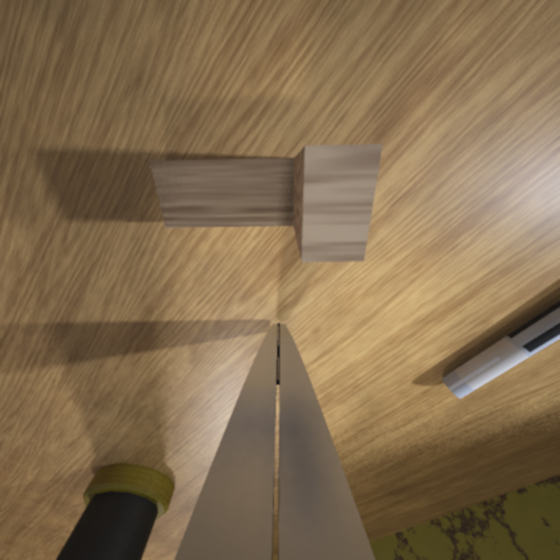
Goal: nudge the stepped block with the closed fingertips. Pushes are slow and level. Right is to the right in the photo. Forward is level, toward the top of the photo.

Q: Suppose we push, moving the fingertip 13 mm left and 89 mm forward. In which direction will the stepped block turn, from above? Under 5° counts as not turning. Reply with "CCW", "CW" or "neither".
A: CW

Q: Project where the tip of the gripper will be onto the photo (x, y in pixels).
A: (252, 188)

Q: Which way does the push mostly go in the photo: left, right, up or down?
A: up

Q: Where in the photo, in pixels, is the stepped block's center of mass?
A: (273, 195)

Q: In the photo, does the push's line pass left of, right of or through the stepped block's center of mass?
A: Left of it

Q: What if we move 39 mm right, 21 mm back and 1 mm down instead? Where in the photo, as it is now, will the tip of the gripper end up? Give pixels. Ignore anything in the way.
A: (331, 351)
